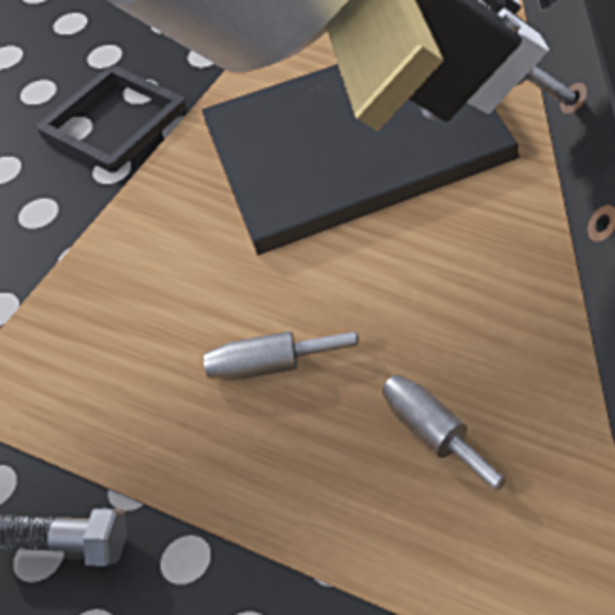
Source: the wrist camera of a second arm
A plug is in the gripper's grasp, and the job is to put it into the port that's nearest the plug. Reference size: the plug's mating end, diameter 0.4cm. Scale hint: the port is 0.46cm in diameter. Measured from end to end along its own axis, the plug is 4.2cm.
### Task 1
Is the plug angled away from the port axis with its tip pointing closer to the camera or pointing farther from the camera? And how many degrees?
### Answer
0°
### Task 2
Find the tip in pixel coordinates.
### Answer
x=570, y=99
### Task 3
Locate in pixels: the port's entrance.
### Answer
x=573, y=98
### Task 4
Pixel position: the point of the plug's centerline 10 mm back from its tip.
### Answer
x=543, y=81
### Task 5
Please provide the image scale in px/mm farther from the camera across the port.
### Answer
2.3
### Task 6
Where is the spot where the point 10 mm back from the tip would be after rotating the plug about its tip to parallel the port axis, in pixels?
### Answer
x=544, y=81
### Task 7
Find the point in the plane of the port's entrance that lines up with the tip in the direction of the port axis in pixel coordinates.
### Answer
x=576, y=103
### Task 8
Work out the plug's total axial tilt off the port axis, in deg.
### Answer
1°
